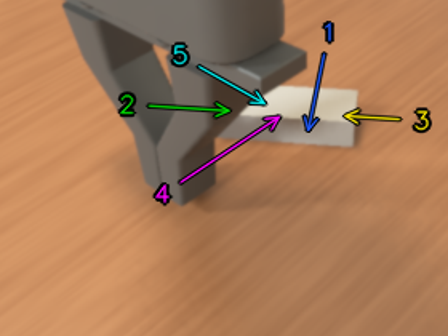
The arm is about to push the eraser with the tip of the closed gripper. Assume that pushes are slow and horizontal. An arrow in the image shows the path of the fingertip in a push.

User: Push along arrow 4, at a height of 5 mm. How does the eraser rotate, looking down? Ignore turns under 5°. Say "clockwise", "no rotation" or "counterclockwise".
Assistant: clockwise
